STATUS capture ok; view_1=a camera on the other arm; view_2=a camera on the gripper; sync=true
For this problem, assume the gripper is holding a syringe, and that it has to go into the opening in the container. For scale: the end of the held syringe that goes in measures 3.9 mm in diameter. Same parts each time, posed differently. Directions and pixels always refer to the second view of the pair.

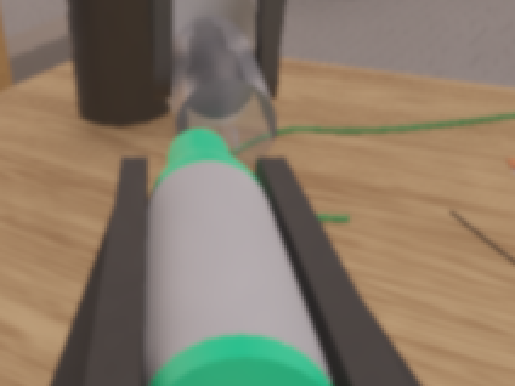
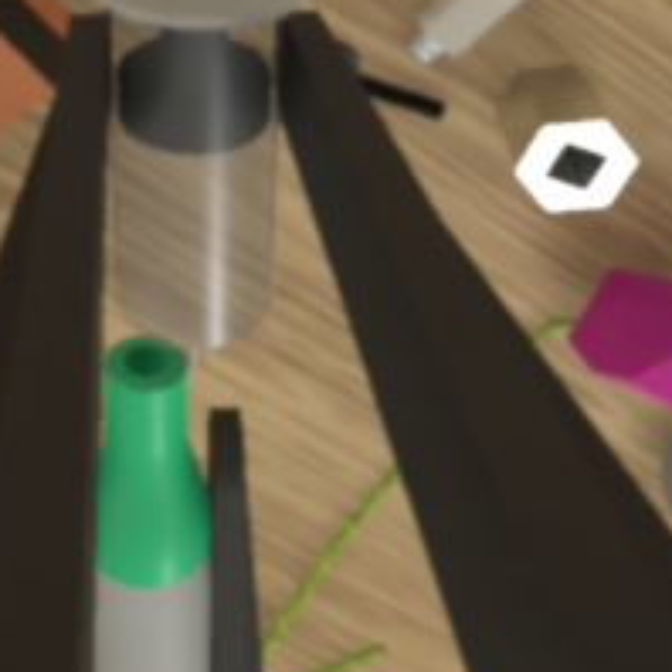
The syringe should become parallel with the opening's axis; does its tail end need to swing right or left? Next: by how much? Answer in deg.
0°
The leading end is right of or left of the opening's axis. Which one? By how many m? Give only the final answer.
right, 0.007 m
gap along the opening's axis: 0.000 m

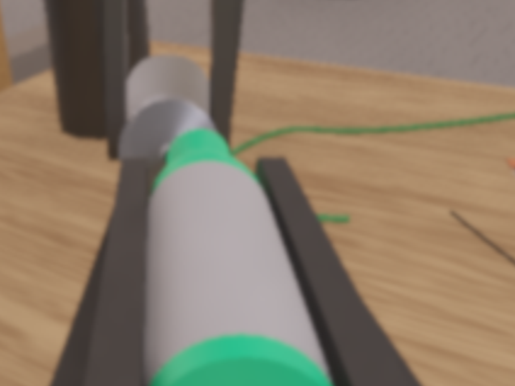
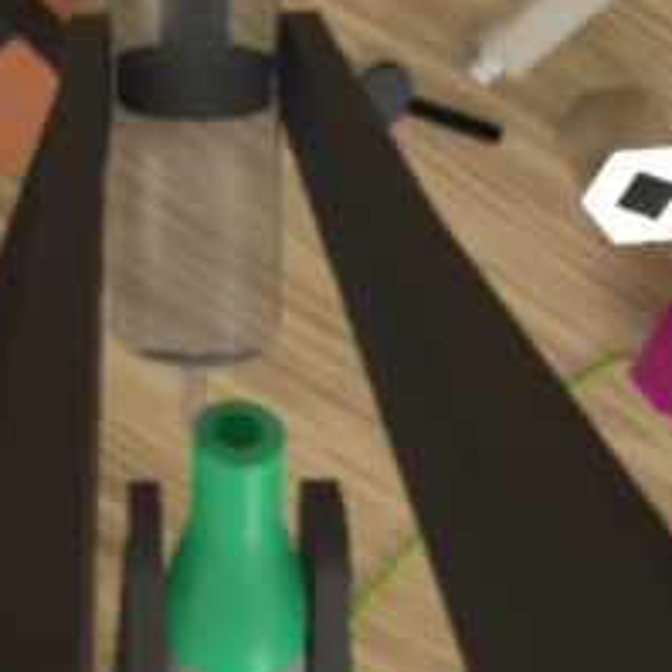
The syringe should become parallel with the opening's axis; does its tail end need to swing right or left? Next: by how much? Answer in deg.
right, 1°
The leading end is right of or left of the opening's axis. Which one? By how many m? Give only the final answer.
left, 0.006 m
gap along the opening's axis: 0.000 m

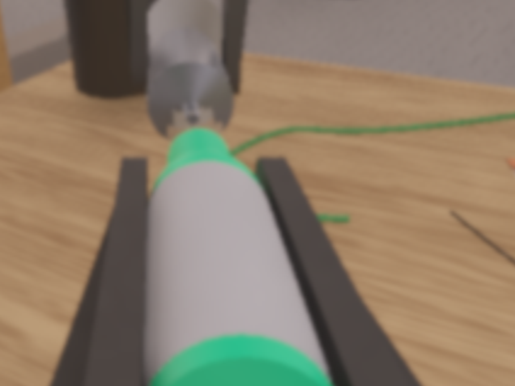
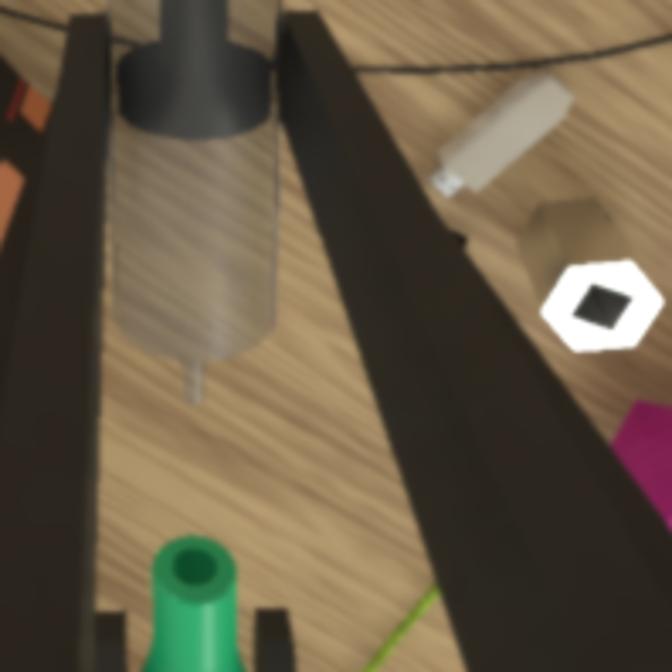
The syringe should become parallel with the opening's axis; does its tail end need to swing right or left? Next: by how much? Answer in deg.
0°
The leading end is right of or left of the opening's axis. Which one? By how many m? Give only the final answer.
0.000 m
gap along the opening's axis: 0.029 m

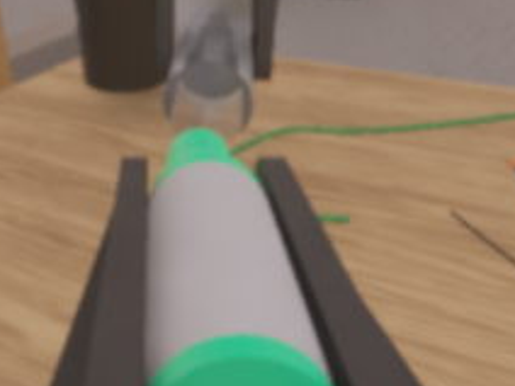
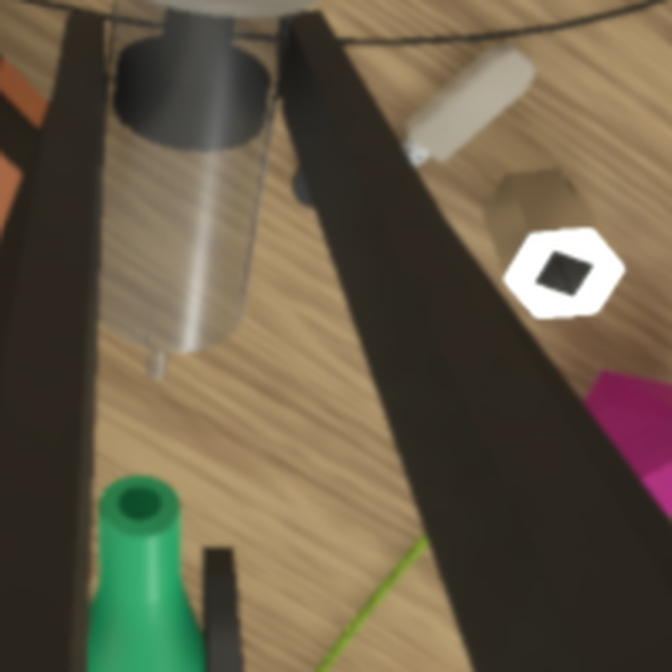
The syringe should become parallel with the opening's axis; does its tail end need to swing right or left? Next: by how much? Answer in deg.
left, 6°
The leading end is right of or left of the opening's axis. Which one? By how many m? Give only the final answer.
right, 0.003 m
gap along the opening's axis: 0.023 m
